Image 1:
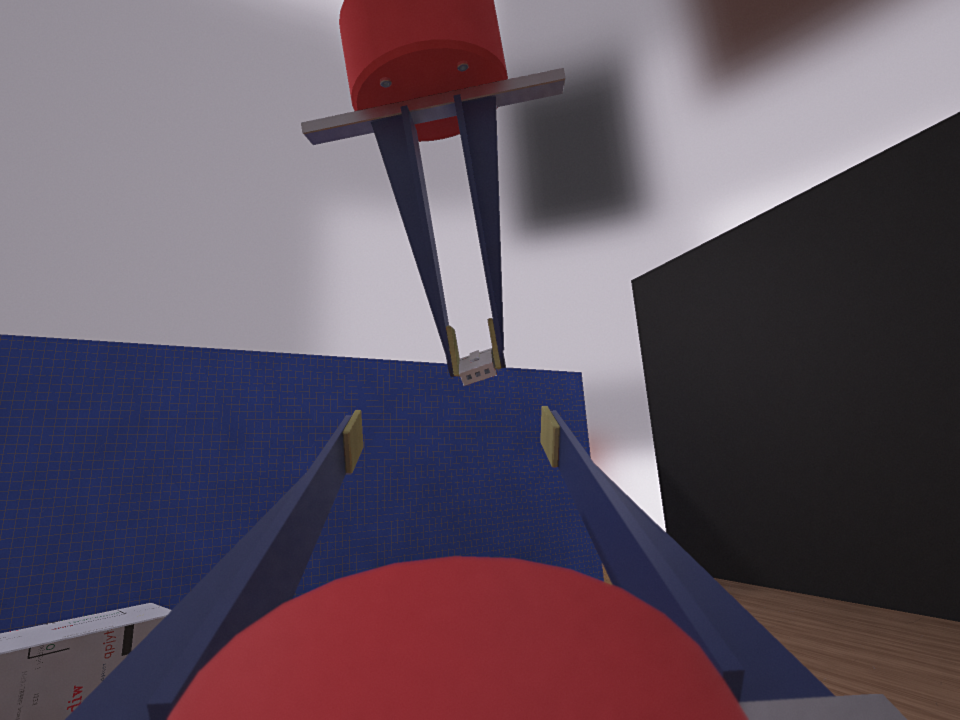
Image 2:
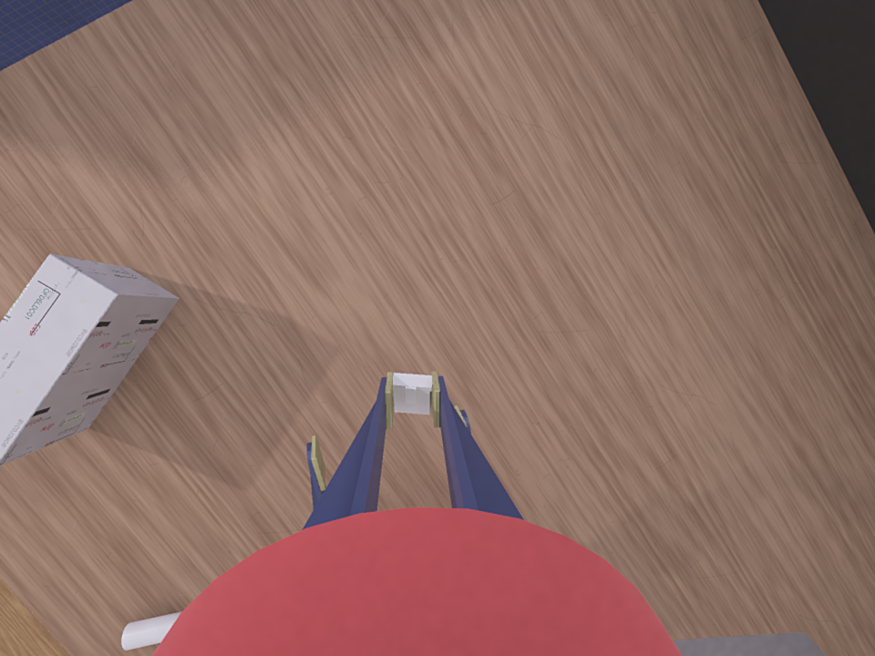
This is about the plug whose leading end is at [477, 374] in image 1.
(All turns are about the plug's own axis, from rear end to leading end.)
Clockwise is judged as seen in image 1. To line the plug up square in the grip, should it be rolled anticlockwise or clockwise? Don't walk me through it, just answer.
Clockwise

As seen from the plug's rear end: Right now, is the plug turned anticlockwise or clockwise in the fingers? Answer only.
Clockwise

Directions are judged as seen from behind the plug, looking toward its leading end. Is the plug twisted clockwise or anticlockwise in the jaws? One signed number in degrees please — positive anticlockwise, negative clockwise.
-9

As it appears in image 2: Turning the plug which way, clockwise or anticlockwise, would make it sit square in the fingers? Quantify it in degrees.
9 deg anticlockwise
